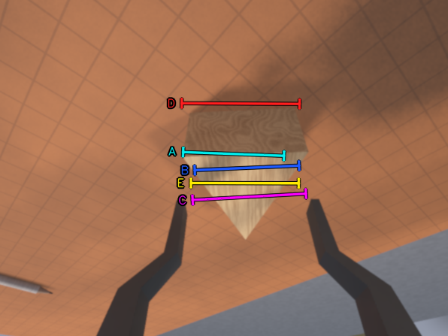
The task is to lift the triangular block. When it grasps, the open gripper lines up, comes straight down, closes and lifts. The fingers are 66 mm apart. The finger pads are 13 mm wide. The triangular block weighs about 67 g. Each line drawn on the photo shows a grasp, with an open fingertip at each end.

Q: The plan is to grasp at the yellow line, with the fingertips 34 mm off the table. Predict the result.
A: It's held firmly, and lifts cleanly.
